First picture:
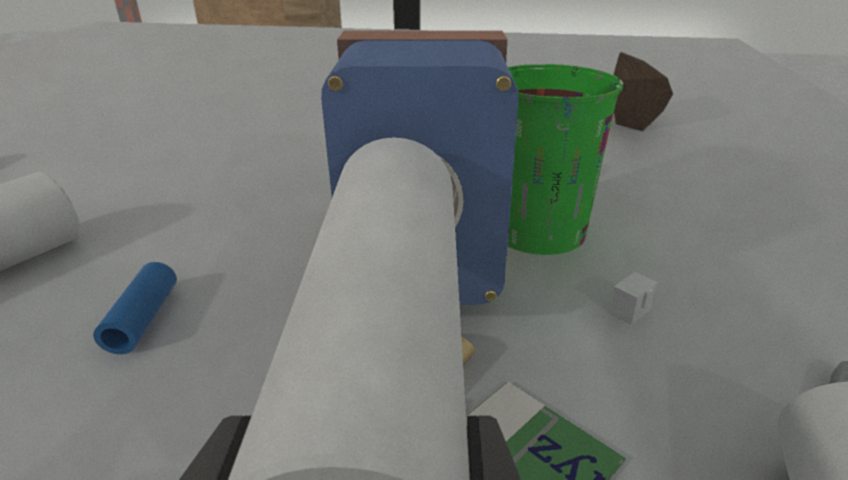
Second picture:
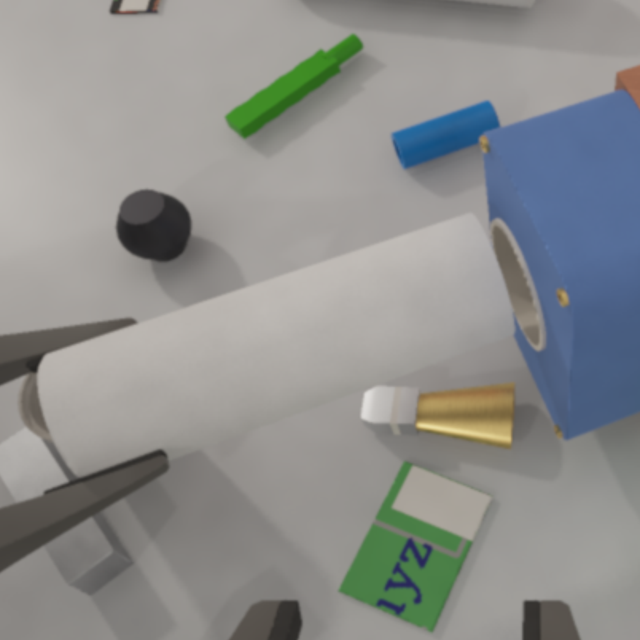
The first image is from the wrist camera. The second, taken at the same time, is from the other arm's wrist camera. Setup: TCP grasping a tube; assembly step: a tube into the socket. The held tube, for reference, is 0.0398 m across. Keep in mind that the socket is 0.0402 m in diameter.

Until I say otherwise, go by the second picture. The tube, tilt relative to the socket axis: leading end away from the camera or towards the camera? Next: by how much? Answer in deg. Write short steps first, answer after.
If it were straight, the tube would be seen about 81° from end-on
It's seen about 81° from end-on
Its rear end leans 81 - 81 = 0°
=> 0 degrees
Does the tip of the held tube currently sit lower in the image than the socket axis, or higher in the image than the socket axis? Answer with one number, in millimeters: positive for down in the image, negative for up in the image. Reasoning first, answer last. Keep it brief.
Leading end at [490, 274], socket at [515, 285]
Gap along the axis ≈ 7.1 mm
Pushed straight in, it lands at [512, 267]
Its miss has a component of 18.9 px up in the image
Scale that way ≈ 3.21 px/mm
Offset = 18.9 / 3.21 = 5.9 mm
=> -5.9
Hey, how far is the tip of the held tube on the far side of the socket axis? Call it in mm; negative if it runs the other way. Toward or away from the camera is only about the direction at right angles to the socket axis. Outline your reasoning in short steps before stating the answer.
The second picture: leading end at [490, 274], socket at [515, 285]
The first picture: leading end at [396, 191], socket at [404, 202]
Let g be the gap along the axis, d the offset away from the second picture's camera, and s the offset downward in the second picture
s ≈ -5.9 mm
In the second picture it looks 6.0 mm out along the axis: 0.98 g + 0.18 d = 6.0
In the first picture it looks -3.3 mm out along the axis: 0.45 g + 0.81 d + 0.37 s = -3.3
Solving: g = 7.1 mm, d = -5.3 mm
=> -5.3
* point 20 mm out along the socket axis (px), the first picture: [401, 228]
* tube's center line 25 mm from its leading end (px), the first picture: [391, 226]
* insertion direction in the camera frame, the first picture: [0.00, -0.50, 0.86]
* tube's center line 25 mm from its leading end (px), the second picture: [413, 301]
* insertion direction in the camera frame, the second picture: [0.92, -0.33, 0.18]
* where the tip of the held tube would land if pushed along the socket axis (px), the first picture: [397, 183]
